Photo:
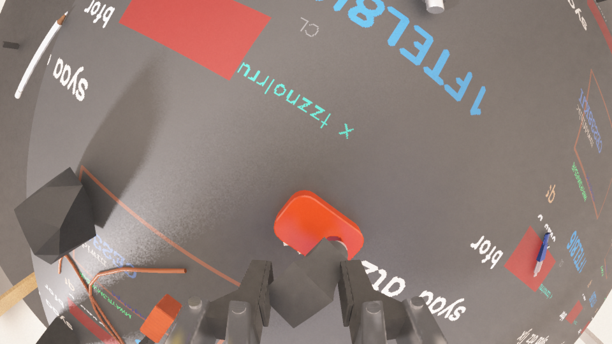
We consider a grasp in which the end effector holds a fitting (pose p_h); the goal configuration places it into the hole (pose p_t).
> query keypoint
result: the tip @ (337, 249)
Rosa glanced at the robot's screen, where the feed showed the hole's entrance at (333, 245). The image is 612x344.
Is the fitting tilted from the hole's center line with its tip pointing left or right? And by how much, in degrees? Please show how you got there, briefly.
Tip at (337, 249)
50 mm back along its center line: (296, 295)
If it were straight, that would be at (353, 315)
The difference has a component of 51.1 px left
At about 2.81 px/mm, that's 51.1 / 2.81 = 18.2 mm
Its back end leans asin(18.2 / 50) = 21° that way, so its tip points right
Answer: Right, 21°
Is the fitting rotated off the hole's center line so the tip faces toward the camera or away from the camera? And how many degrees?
Away, 14°
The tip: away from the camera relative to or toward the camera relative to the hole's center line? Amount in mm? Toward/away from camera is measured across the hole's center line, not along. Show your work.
Tip at (337, 249), hole at (333, 245)
Gap along the axis ≈ 4.5 mm
Pushed straight in, it lands at (336, 245)
Its miss has a component of 1.2 px away from the camera
Scale that way ≈ 1.54 px/mm
Offset = 1.2 / 1.54 = 0.8 mm
Answer: Away, 0.8 mm
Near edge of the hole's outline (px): (331, 236)
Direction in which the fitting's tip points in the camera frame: [0.41, -0.04, 0.91]
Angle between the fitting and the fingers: 29°
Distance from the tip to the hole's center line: 2.1 mm
